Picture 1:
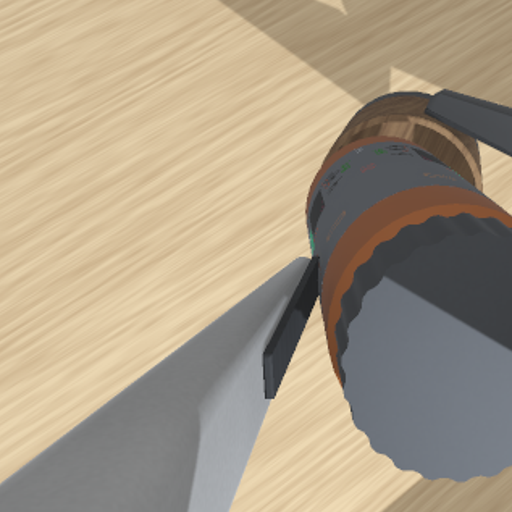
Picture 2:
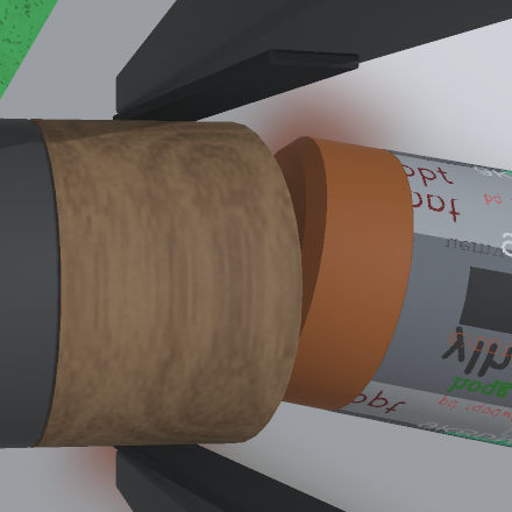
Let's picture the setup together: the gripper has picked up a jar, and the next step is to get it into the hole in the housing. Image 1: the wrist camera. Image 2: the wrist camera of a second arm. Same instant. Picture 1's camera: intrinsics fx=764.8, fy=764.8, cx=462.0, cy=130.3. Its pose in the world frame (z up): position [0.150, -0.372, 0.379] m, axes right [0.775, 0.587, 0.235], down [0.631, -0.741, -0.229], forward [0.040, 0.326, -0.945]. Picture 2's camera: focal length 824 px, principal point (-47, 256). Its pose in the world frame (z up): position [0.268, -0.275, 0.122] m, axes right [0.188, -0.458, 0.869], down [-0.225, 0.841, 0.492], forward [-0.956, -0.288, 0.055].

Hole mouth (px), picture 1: (399, 197)
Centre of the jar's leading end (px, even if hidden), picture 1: (380, 208)
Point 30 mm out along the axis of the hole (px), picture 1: (389, 234)
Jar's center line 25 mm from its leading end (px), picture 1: (394, 231)
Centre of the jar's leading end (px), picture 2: (260, 263)
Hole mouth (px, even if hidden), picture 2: (223, 281)
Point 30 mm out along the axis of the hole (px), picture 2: (412, 281)
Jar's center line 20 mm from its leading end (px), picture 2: (392, 288)
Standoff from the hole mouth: 7.6 mm
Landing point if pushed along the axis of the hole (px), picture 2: (213, 263)
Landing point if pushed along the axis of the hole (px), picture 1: (383, 199)
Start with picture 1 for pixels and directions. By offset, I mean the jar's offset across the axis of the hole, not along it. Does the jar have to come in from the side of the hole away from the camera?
Yes
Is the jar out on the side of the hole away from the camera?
Yes
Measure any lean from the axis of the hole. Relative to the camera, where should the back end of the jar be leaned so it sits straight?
Away from the camera
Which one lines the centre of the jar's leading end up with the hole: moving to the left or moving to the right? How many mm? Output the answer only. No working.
4.1 mm right
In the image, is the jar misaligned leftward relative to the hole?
Yes
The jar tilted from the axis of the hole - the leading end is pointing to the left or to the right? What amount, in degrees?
12° left
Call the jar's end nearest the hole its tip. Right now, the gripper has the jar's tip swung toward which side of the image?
Left
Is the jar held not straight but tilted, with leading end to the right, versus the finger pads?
No
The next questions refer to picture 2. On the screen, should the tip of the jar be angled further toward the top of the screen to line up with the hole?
No
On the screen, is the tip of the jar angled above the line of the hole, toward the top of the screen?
Yes
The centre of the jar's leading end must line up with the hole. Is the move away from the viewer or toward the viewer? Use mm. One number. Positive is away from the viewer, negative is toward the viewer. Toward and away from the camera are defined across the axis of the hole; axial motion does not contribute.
-3.7
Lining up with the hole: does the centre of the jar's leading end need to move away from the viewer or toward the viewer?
Toward
